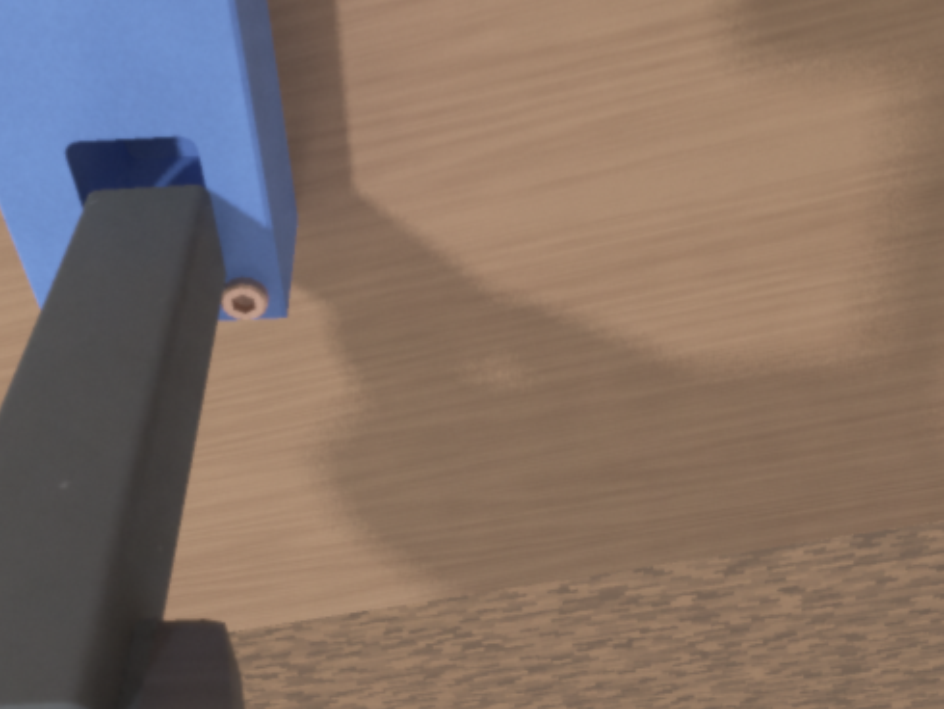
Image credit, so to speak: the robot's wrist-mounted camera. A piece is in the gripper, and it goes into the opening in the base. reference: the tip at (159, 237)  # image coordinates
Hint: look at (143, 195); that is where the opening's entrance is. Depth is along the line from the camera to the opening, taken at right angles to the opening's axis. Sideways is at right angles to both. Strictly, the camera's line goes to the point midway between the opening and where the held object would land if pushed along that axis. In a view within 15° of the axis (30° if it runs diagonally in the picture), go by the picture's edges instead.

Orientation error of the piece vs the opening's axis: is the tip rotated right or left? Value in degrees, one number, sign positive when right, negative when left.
0
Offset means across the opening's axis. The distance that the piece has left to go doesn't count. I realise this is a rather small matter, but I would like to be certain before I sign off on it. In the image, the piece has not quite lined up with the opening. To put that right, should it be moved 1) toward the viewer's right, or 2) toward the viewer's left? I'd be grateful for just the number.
2
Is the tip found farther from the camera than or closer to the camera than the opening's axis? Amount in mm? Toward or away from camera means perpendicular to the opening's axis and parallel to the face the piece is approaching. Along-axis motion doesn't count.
5.7 mm farther
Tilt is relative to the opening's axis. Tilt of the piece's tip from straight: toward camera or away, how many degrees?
Away, 2°
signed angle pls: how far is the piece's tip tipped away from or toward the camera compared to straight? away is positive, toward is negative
+2°
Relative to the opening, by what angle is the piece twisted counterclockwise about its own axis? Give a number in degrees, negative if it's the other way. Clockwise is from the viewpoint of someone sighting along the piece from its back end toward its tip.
0
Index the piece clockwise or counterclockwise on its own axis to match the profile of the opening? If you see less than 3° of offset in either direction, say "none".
none
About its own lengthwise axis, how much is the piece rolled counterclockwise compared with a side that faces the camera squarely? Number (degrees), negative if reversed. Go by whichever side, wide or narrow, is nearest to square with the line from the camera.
+24
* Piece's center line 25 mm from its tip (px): (124, 358)
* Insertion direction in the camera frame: [-0.01, -0.66, 0.75]
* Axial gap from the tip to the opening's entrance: 0.5 mm
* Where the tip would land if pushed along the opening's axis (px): (160, 235)
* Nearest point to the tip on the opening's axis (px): (142, 197)
